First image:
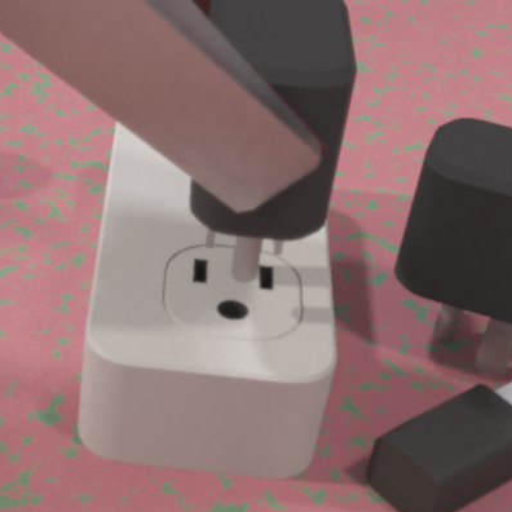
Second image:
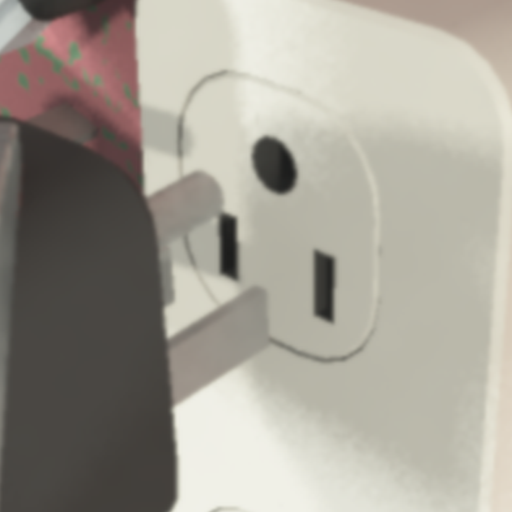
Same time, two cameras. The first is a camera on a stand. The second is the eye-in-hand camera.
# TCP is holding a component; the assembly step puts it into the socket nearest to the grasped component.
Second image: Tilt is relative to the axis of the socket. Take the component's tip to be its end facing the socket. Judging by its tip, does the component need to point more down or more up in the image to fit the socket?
down
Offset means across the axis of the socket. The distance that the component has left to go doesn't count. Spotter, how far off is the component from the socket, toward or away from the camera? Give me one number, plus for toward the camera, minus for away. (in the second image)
-1 mm
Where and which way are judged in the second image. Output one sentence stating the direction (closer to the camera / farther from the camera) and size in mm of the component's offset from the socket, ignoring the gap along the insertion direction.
The component is 1 mm farther from the camera.
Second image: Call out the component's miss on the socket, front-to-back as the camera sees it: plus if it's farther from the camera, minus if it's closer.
+1 mm
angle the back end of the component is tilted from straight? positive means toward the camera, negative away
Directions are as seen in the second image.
-2°
